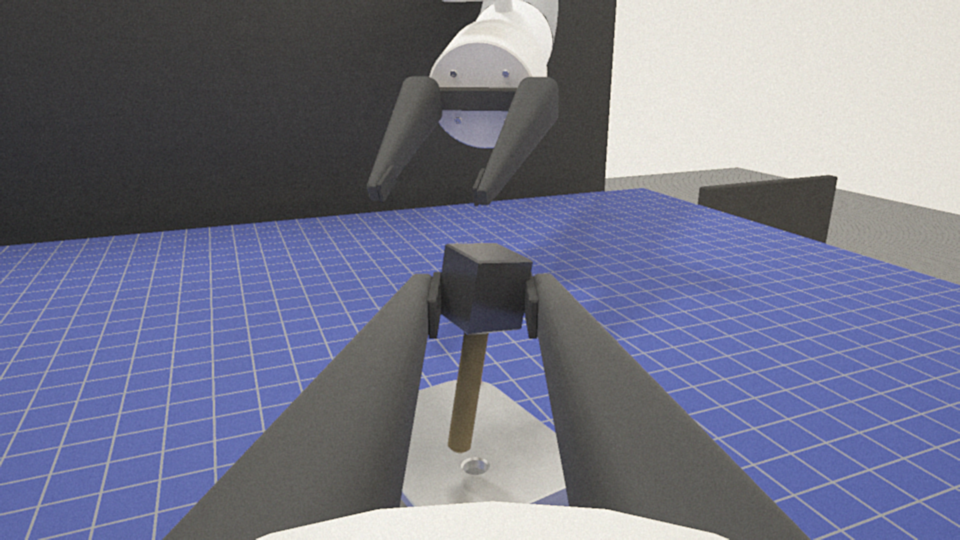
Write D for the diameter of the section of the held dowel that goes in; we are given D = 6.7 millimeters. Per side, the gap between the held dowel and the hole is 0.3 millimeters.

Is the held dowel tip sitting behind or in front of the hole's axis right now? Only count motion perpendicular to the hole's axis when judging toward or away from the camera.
in front
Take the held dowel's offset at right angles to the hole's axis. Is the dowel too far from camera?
No
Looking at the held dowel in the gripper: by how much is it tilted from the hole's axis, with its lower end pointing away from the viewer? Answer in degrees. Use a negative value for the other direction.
-3
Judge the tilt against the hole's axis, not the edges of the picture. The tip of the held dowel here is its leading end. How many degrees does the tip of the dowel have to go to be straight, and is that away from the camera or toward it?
3°, away from the camera
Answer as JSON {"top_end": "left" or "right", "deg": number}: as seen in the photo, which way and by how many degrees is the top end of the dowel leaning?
{"top_end": "right", "deg": 8}
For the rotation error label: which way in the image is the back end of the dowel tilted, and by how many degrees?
Right, 8°
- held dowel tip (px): (458, 448)
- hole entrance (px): (475, 465)
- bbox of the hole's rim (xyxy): [462, 458, 488, 473]
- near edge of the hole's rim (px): (475, 473)
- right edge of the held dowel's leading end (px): (466, 449)
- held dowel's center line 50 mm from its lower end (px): (484, 278)
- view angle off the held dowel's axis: 59°
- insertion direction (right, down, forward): [0.00, 0.95, 0.32]
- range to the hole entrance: 19.0 cm
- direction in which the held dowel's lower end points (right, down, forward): [-0.14, 0.95, 0.27]
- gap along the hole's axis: 7.3 mm
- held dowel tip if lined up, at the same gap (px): (475, 443)
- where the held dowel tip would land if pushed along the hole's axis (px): (458, 470)
